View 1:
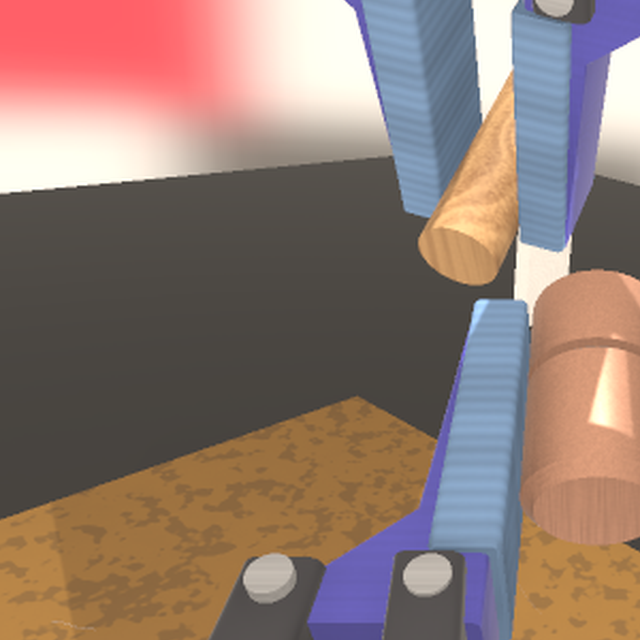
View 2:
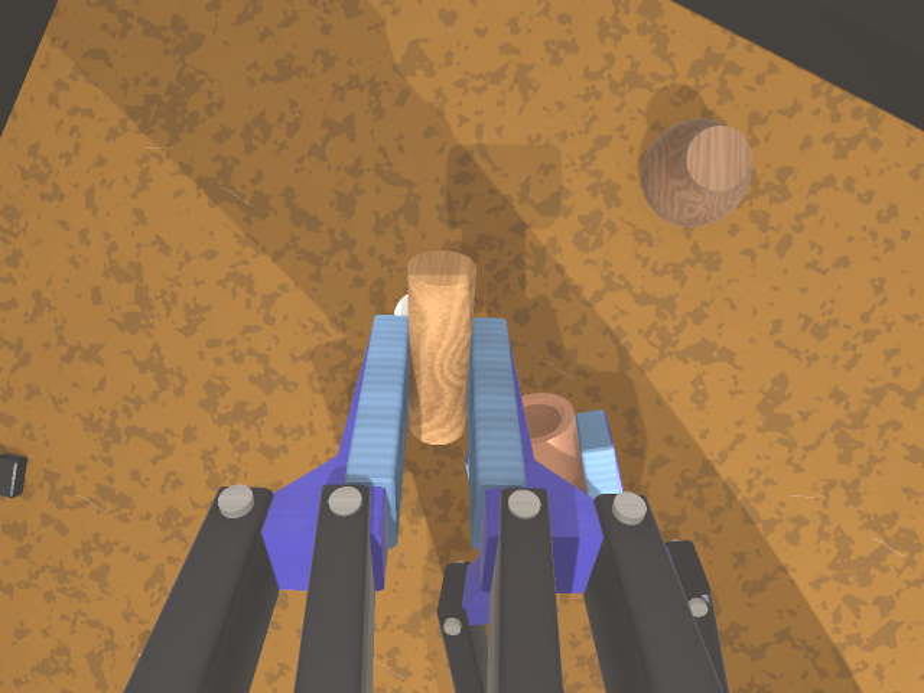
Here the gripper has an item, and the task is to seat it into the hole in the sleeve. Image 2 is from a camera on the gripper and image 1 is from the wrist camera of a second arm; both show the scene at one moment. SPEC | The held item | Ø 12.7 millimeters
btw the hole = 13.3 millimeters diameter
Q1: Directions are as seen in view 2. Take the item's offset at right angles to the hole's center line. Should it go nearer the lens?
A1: No
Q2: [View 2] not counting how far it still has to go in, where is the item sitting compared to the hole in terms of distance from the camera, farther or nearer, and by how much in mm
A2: nearer, 1.9 mm
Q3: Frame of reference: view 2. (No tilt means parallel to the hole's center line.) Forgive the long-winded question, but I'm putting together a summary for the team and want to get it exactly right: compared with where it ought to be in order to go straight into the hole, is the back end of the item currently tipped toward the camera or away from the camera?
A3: Toward
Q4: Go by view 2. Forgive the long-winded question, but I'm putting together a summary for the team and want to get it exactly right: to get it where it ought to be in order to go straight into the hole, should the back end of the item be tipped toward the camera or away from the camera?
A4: Away
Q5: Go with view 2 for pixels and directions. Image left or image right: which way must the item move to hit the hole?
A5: Image right
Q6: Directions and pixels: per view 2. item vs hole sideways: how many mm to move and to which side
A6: 21.9 mm, right
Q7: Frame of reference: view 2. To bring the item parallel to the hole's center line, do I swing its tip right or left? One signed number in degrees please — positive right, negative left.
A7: +15
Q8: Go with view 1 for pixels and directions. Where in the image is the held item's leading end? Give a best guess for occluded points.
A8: (457, 257)
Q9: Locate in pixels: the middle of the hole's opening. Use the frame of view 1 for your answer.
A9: (597, 317)
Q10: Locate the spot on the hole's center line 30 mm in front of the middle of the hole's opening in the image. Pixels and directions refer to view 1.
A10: (597, 195)
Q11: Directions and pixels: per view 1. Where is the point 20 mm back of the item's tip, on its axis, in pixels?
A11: (503, 166)
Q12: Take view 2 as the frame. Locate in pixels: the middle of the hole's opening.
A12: (532, 417)
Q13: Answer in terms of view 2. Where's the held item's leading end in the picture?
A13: (437, 424)
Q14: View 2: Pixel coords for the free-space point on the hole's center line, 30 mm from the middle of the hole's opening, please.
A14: (508, 305)
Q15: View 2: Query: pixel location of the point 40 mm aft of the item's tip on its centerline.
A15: (441, 274)
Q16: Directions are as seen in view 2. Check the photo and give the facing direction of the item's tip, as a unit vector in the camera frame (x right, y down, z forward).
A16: [-0.05, 0.78, 0.63]
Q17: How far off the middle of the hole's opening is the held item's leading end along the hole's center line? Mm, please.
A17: 6.6 mm
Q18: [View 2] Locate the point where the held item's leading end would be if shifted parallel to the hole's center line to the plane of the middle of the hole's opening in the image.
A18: (444, 446)
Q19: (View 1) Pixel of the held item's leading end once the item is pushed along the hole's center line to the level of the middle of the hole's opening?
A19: (452, 287)
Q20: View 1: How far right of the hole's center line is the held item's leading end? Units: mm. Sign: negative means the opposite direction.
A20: -21.6
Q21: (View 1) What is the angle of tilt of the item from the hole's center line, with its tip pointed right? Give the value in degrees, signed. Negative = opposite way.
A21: -16
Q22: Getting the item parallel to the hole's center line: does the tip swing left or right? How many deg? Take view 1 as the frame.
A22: right, 16 degrees
